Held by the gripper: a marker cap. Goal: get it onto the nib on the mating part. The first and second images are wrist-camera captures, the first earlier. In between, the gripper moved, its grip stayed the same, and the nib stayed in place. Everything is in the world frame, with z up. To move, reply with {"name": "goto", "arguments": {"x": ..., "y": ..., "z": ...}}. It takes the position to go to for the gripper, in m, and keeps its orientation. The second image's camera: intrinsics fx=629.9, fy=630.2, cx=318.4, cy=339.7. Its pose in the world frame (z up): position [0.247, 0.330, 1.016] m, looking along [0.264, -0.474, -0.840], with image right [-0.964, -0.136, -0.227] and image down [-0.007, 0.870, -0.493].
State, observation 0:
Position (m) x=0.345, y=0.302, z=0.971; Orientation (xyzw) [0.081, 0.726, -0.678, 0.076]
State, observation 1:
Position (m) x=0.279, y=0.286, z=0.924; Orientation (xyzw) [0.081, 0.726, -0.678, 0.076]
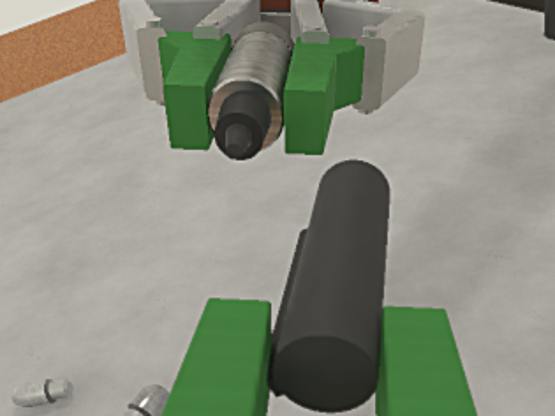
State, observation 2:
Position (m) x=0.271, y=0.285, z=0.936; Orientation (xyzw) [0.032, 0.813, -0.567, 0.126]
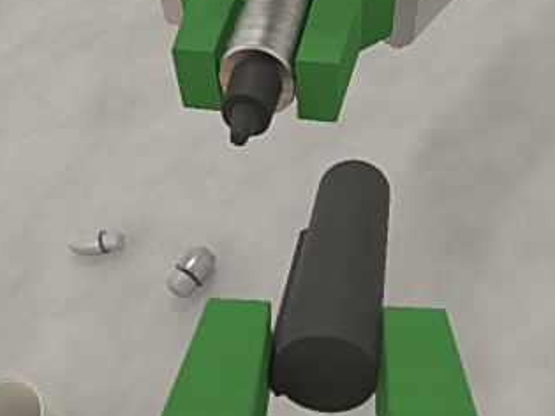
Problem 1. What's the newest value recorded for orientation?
[0.032, 0.813, -0.567, 0.126]
